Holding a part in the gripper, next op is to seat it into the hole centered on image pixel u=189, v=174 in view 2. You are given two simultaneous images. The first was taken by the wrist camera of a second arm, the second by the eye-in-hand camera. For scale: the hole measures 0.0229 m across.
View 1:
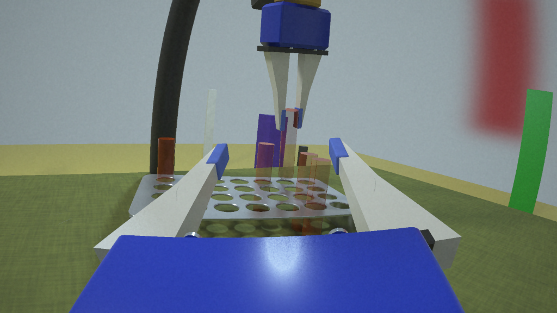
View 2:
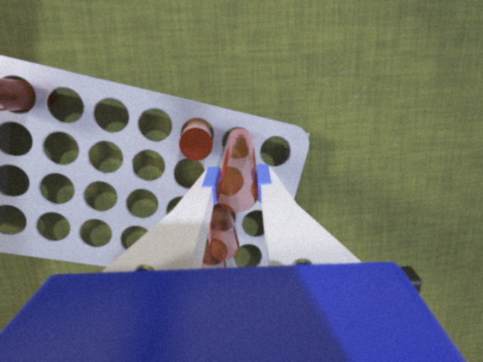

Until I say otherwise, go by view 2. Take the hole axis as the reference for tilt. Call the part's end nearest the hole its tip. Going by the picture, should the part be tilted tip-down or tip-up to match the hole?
tip-down
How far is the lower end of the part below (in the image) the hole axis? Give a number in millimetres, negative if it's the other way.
-24.2
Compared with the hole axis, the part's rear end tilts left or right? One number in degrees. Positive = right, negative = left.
-7.8
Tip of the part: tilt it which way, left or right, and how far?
7.8° to the left
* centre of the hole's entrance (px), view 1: (269, 188)
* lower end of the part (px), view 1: (285, 176)
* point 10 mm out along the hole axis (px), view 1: (270, 180)
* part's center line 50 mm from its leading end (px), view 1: (288, 139)
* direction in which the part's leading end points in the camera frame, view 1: [-0.06, 0.93, 0.35]
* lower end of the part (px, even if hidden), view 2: (240, 141)
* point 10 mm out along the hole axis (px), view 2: (188, 177)
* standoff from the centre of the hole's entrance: 6.2 mm
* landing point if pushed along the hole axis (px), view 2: (239, 140)
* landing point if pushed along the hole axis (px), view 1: (285, 181)
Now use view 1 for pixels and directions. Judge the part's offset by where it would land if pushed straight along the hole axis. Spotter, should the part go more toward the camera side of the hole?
Yes
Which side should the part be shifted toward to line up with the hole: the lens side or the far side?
the lens side
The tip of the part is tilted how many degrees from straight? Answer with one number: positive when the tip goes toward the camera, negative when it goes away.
-10.9°
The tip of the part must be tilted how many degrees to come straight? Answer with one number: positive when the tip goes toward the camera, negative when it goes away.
+10.9°
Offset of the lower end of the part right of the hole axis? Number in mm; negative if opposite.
17.6
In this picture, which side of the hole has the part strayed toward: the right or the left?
It has strayed toward the right.
